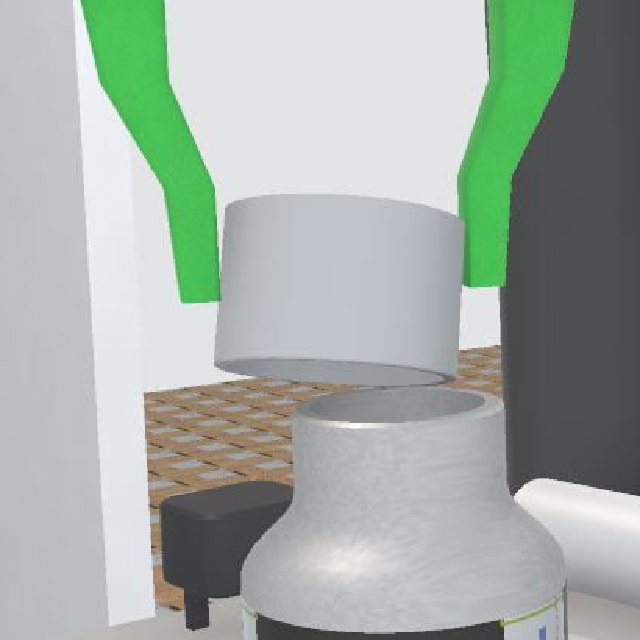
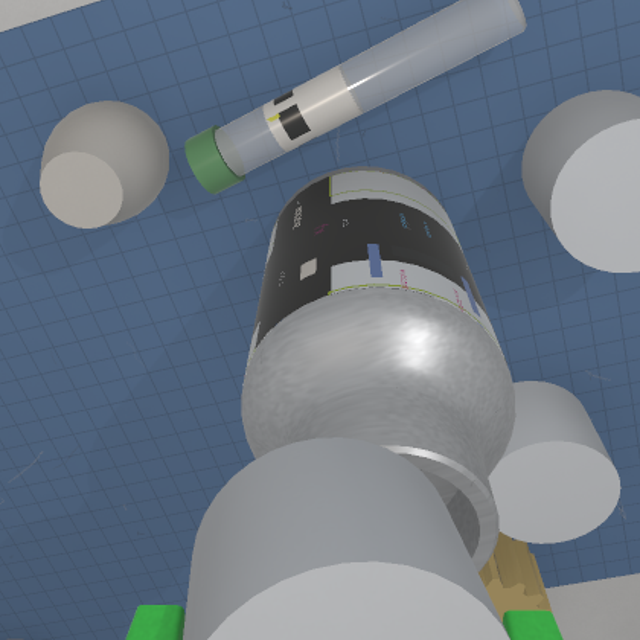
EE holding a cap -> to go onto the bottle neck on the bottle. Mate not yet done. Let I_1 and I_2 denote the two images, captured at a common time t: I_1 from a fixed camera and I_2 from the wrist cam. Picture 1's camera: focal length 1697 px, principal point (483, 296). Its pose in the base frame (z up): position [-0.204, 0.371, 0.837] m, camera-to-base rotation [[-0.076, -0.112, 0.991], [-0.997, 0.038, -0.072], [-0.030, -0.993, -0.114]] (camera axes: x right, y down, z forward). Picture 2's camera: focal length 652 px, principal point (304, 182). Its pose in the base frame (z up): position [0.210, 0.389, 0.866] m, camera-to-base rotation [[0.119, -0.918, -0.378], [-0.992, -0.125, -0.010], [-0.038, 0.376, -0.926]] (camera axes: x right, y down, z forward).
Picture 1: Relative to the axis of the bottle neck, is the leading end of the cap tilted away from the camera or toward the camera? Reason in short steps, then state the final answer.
If it were straight, the cap would be seen about 81° from end-on
It's seen about 96° from end-on
Its rear end leans 96 - 81 = 15° away from the camera, so its leading end points toward the camera
Final answer: Toward
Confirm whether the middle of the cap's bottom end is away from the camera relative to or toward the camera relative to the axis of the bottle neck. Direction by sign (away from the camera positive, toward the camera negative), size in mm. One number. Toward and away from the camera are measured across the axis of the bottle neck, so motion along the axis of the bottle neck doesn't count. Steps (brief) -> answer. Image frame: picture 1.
Picture 1: leading end at (335, 373), bottle neck at (398, 403)
Picture 2: leading end at (325, 560), bottle neck at (388, 534)
Let g be the gap along the axis, d the offset away from picture 1's camera, and s the offset to the right in picture 1
s ≈ -11.3 mm
In picture 1 it looks 6.1 mm out along the axis: 0.98 g + 0.17 d = 6.1
In picture 2 it looks 3.3 mm out along the axis: 0.77 g - 0.62 d + 0.15 s = 3.3
Solving: g = 6.3 mm, d = -0.3 mm
Final answer: -0.3
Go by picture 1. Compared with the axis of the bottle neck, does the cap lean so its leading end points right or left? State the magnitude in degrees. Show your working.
Leading end at (335, 373)
20 mm back along its center line: (342, 267)
If it were straight, that would be at (331, 266)
The difference has a component of 10.5 px right
At about 5.4 px/mm, that's 10.5 / 5.4 = 1.9 mm
Its rear end leans asin(1.9 / 20) = 5° that way, so its leading end points left
Final answer: Left, 5°
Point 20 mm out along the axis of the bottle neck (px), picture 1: (394, 297)
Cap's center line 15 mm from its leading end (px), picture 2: (337, 631)
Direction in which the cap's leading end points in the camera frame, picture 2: [-0.09, -0.14, 0.99]
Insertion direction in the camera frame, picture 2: [0.04, -0.38, 0.93]
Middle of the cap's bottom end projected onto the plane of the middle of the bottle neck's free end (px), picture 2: (325, 528)
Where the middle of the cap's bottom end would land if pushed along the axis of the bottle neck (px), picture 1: (337, 406)
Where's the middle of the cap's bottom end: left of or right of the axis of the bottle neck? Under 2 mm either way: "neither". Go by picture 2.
Left
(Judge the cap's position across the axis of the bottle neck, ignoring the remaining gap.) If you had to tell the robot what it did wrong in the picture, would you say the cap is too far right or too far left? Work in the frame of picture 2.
I'd say it's too far left.
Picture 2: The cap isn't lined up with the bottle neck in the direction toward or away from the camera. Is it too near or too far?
Too near
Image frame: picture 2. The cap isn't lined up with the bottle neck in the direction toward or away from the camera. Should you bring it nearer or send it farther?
Farther
